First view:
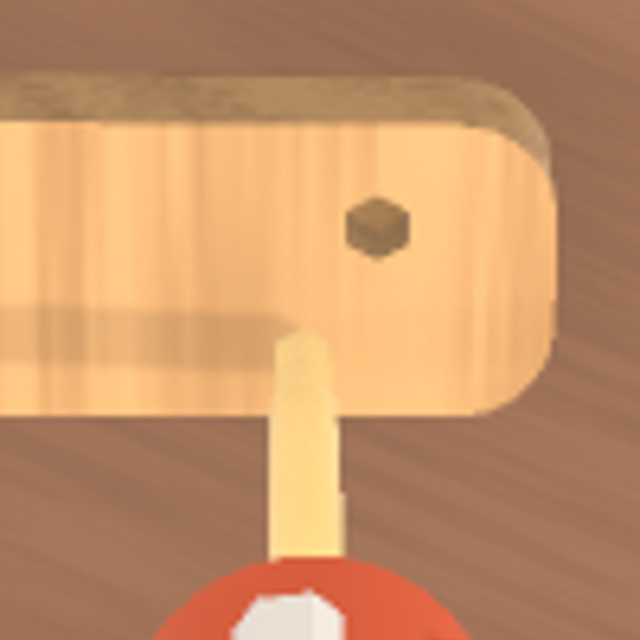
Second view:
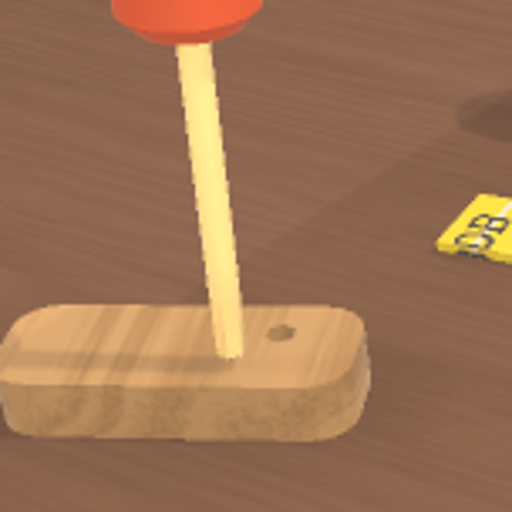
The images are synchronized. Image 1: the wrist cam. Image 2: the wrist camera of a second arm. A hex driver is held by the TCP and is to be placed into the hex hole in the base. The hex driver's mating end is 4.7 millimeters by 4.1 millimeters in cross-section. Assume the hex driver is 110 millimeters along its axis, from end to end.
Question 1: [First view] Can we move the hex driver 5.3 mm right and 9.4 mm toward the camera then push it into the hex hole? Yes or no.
No. Tilt the hex driver's tail end 4° away from the camera, pivoting on its tip. Then make that move, and slide it straight in.
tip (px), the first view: (302, 356)
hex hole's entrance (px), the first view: (377, 228)
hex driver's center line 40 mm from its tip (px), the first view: (307, 601)
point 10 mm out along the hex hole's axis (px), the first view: (377, 284)
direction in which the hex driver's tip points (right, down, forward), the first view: [-0.05, -0.25, 0.97]
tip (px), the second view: (232, 353)
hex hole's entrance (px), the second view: (280, 333)
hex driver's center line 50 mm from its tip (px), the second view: (192, 43)
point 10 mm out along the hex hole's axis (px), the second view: (271, 279)
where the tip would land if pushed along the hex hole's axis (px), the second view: (234, 365)
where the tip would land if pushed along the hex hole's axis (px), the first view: (303, 343)
